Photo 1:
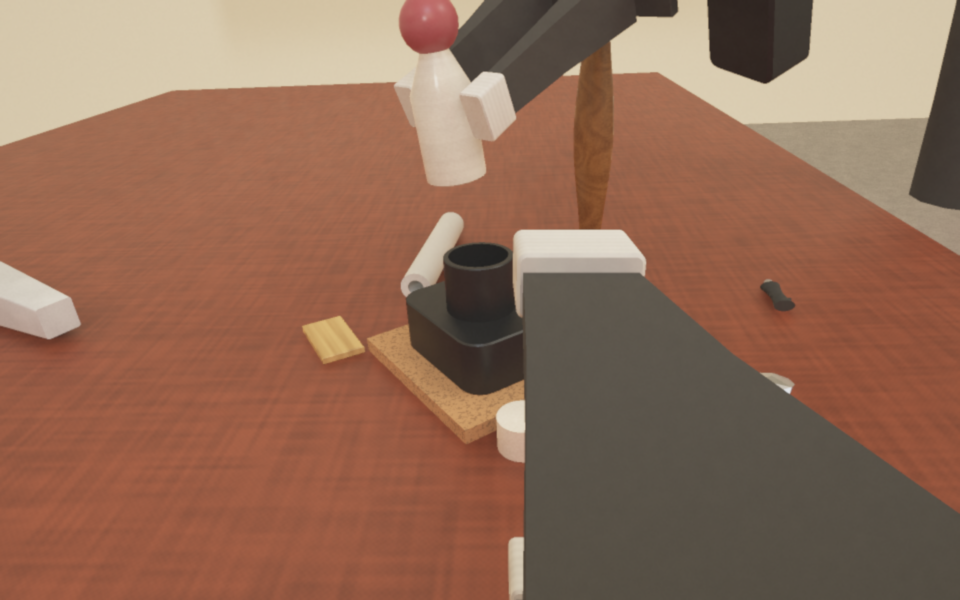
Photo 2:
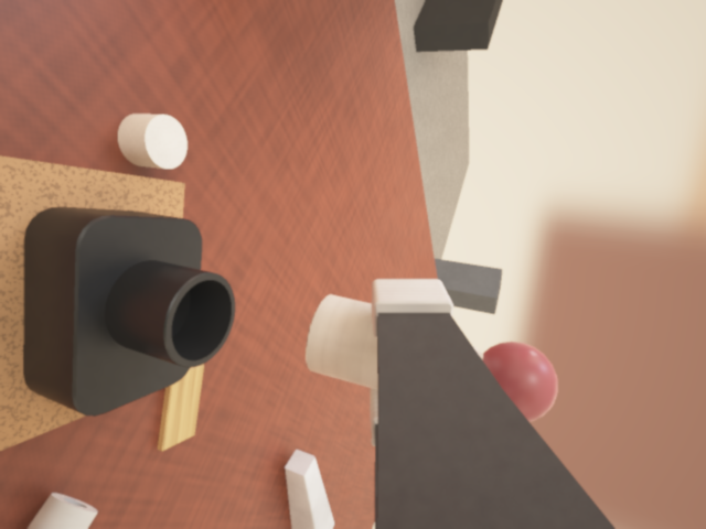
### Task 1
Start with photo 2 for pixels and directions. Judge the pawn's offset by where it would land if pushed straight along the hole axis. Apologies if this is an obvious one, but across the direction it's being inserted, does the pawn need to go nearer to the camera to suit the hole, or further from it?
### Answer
nearer
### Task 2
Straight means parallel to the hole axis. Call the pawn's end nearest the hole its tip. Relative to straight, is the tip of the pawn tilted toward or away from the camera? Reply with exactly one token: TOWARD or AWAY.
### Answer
TOWARD
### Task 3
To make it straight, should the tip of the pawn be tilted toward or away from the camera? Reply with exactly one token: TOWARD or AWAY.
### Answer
AWAY
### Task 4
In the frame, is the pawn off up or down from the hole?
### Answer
up
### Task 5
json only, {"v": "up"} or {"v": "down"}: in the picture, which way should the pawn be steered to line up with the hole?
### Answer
{"v": "down"}
